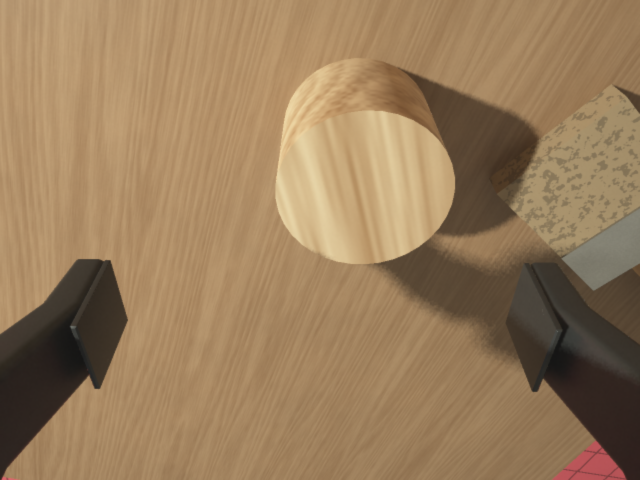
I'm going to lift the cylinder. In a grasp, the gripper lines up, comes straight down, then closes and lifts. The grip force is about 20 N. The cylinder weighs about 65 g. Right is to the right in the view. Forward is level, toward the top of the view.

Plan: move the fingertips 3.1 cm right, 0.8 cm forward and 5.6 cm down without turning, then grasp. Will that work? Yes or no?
Yes

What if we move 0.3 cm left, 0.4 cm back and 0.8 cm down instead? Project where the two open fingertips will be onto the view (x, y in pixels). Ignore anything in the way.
[122, 283] and [492, 286]
